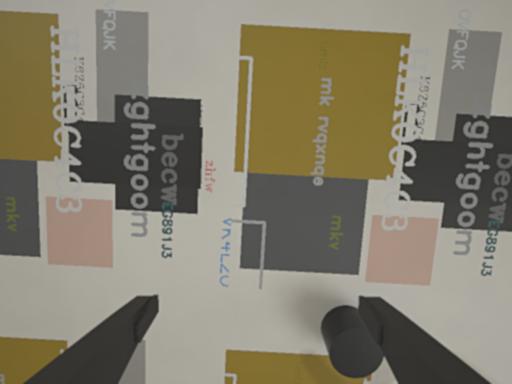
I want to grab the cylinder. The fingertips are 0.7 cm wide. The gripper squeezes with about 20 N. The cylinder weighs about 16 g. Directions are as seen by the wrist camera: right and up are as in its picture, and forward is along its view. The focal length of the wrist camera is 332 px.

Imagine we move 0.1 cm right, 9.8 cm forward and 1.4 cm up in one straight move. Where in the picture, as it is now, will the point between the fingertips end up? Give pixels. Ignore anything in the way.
[258, 230]

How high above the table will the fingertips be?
-2.0 cm

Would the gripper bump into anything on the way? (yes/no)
yes

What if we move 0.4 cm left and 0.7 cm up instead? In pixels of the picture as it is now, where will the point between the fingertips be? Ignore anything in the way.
[247, 284]
